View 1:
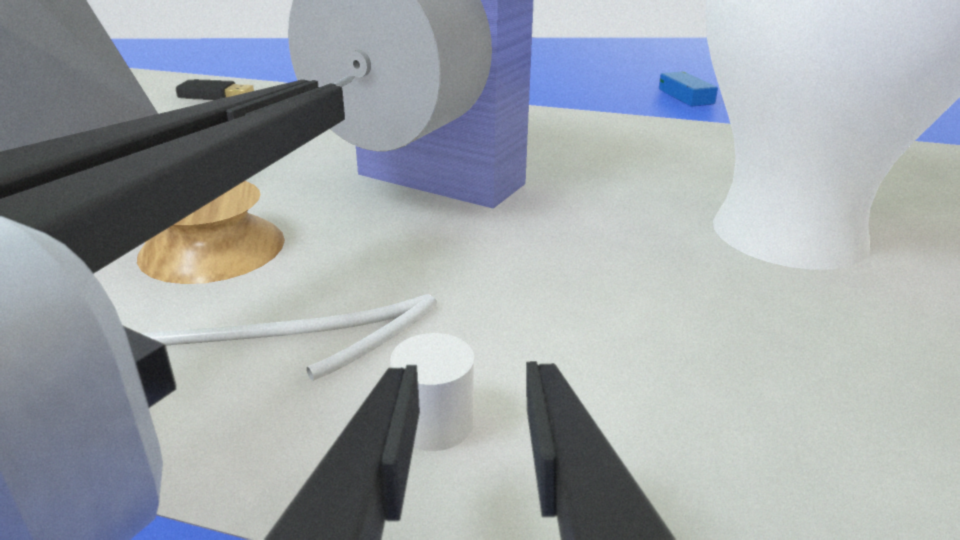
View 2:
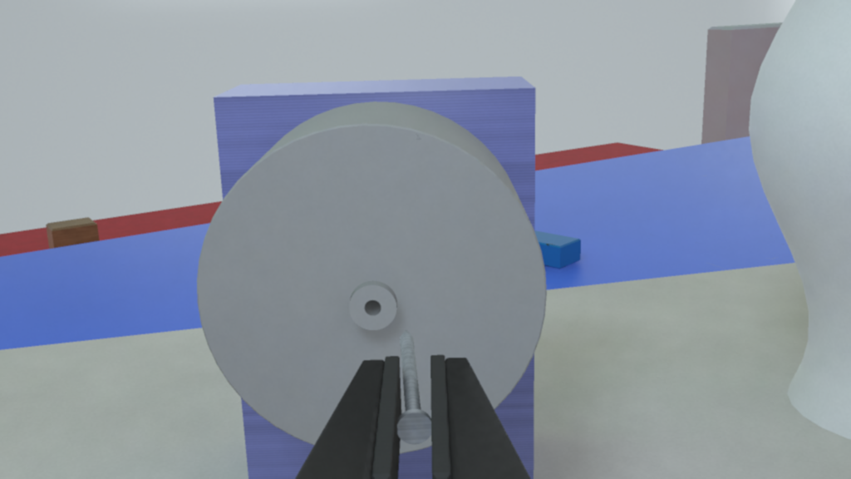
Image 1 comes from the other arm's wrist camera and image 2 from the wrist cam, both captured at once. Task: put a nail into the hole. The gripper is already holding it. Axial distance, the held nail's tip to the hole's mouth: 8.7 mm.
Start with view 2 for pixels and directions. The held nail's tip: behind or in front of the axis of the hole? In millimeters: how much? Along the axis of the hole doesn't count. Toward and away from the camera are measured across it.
0 mm
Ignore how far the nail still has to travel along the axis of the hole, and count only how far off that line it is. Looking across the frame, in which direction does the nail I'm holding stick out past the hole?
To the right.
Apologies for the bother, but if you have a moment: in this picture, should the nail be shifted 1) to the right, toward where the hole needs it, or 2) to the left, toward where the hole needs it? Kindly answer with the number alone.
2
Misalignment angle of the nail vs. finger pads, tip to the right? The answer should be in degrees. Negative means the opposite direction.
-3
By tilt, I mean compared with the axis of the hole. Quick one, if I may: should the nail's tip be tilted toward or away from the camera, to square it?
Away
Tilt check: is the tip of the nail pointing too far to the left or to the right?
left
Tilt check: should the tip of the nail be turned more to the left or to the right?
right
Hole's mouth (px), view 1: x=356, y=64
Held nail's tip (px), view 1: x=354, y=76
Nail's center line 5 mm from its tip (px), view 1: x=345, y=81
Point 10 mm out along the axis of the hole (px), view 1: x=336, y=71
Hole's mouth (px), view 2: x=372, y=307
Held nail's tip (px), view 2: x=405, y=330
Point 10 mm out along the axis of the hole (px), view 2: x=369, y=328
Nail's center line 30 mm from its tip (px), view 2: x=414, y=423
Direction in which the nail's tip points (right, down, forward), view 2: [-0.06, -0.33, 0.94]
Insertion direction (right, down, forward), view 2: [0.00, -0.27, 0.96]
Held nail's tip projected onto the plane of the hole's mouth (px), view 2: x=406, y=312
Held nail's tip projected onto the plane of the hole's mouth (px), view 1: x=371, y=70
